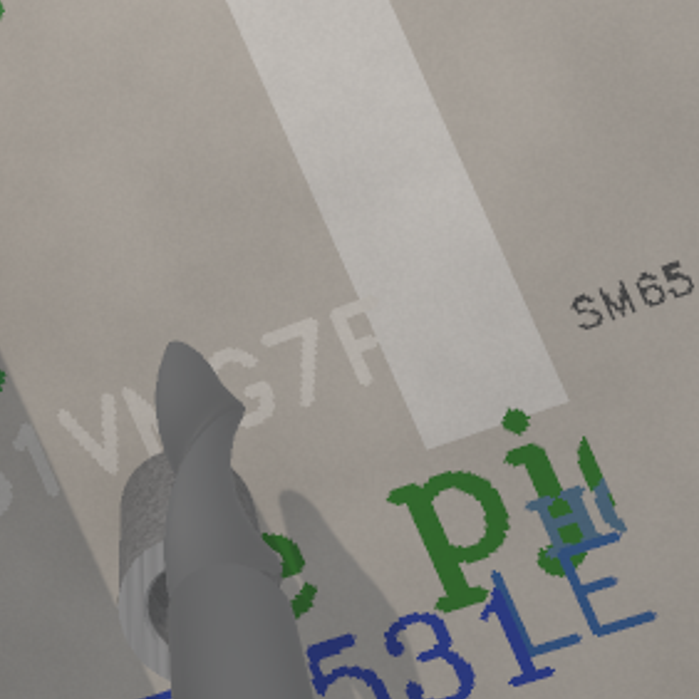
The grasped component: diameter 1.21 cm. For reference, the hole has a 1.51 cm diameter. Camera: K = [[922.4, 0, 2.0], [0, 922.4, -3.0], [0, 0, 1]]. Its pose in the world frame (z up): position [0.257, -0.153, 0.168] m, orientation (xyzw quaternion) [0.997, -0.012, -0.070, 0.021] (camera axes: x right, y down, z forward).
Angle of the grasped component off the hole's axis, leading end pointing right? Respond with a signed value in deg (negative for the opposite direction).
0.0
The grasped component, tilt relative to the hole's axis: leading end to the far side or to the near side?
near side
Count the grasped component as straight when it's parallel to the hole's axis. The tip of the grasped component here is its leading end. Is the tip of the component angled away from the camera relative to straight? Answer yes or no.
no
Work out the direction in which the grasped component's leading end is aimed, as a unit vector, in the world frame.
[0.00, 0.05, -1.00]
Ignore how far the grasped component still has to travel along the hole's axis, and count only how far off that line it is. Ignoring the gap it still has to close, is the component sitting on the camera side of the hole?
Yes
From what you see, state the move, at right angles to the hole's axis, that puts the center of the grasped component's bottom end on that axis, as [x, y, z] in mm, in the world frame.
[0.0, -40.6, 0.0]
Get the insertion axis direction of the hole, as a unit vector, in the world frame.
[0.00, 0.00, -1.00]
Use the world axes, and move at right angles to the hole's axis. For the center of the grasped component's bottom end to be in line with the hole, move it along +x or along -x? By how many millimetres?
0.0 mm
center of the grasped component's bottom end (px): [194, 374]
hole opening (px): [197, 612]
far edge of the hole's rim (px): [202, 659]
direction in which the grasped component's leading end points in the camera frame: [0.13, -0.10, 0.99]
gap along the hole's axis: 6.3 mm
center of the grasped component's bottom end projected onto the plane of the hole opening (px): [192, 355]
